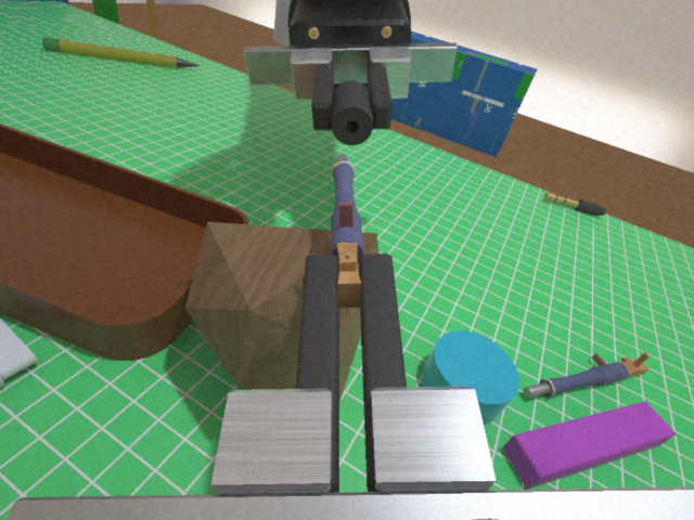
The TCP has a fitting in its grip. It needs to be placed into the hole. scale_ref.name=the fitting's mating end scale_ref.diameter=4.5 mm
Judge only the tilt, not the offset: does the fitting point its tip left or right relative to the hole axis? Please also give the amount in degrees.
left, 1.3°

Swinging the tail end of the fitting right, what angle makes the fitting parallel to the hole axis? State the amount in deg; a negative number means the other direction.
-1.3

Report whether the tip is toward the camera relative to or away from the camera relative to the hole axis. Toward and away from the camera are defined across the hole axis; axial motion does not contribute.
away

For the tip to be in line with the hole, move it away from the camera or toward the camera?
toward

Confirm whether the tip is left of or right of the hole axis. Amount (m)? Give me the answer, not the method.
left, 0.004 m

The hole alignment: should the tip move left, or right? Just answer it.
right

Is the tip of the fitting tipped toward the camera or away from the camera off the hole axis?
away
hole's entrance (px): (352, 127)
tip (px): (342, 159)
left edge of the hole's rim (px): (345, 127)
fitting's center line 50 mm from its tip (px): (346, 229)
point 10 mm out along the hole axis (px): (352, 140)
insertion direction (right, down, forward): [-0.01, -0.74, 0.67]
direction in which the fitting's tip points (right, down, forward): [-0.03, -0.60, 0.80]
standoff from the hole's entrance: 0.012 m
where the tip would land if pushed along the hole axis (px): (342, 142)
